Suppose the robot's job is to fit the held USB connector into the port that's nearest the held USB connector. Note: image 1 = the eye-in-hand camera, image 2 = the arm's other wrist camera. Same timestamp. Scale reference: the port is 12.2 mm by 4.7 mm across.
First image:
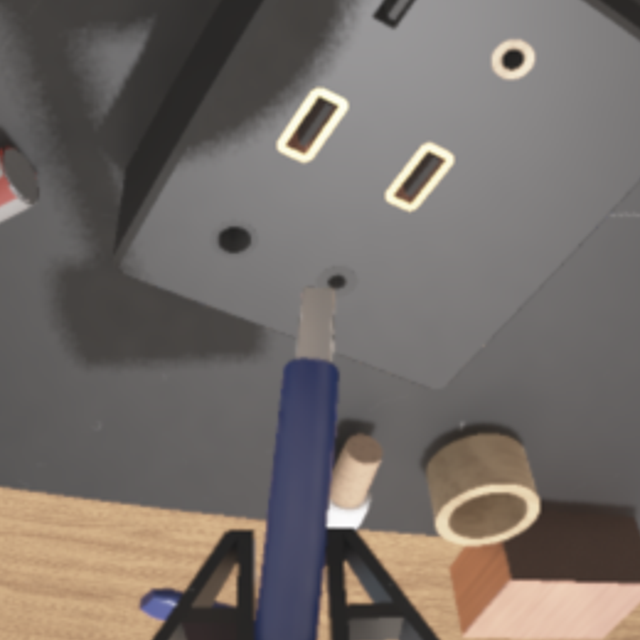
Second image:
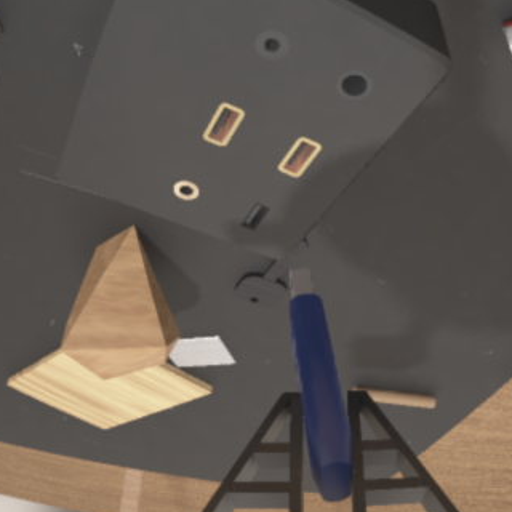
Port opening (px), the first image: (311, 125)
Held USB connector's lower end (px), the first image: (319, 310)
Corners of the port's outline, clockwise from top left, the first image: (318, 94), (341, 105), (305, 156), (283, 145)
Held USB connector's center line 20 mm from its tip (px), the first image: (306, 442)
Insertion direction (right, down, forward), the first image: [-0.08, -0.70, 0.71]
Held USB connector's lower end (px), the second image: (300, 289)
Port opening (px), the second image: (299, 157)
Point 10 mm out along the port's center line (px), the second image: (297, 182)
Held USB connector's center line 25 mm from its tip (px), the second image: (314, 366)
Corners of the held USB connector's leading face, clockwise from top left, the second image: (289, 269), (309, 267), (311, 308), (292, 310)
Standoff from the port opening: 46.8 mm
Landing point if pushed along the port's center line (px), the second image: (308, 153)
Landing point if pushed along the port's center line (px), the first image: (297, 133)

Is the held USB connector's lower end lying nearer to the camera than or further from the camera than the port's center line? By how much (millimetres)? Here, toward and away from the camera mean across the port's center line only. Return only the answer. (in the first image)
1.2 mm further

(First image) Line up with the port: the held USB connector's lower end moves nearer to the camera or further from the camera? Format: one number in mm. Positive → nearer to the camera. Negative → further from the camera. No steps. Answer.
+1.2

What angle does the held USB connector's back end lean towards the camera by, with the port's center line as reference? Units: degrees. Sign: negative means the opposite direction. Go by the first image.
-15

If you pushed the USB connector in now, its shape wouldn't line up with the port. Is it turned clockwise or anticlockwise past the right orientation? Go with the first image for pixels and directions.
It's turned anticlockwise past it.

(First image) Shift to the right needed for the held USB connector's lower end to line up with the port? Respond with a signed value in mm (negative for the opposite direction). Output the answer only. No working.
+2.8

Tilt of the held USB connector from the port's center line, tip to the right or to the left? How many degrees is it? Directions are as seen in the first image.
11° right

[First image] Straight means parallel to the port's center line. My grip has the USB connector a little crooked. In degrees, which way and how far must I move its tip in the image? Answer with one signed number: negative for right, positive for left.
11°

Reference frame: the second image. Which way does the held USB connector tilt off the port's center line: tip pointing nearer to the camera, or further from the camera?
Further

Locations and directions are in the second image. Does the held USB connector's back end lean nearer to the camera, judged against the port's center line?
Yes
